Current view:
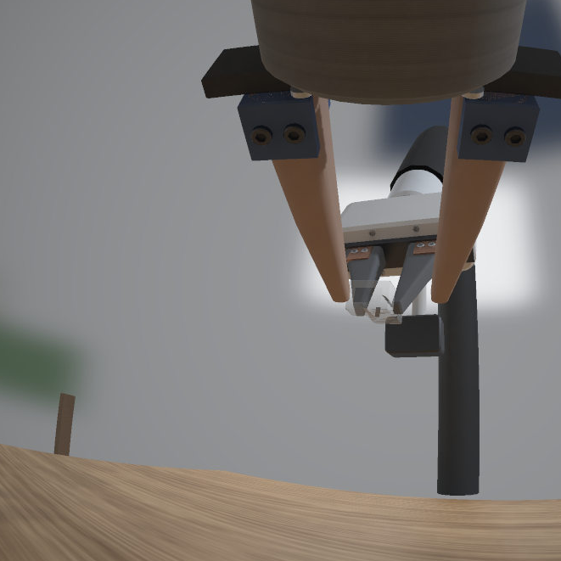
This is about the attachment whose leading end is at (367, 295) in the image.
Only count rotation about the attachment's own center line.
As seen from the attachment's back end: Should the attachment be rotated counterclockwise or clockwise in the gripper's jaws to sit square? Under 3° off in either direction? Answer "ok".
Clockwise
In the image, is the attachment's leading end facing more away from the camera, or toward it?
Toward
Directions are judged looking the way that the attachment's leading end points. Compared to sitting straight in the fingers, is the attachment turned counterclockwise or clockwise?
Counterclockwise
